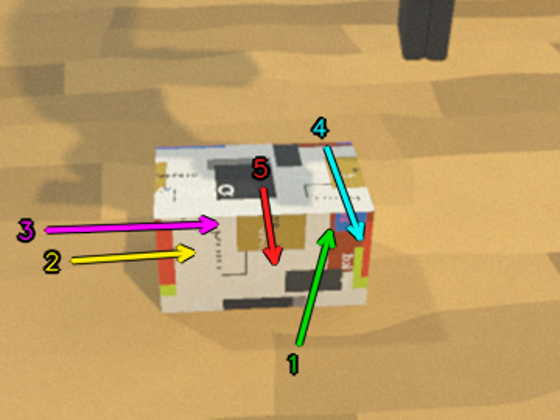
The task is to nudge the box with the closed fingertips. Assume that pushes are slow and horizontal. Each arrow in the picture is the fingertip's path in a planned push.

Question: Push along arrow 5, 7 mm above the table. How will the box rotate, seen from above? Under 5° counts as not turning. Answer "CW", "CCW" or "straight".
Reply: CW

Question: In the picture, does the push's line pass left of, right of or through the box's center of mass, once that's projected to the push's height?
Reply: Right of it

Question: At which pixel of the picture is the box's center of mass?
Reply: [259, 224]

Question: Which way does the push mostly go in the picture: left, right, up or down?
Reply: down

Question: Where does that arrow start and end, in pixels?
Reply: From [263, 189] to [274, 261]
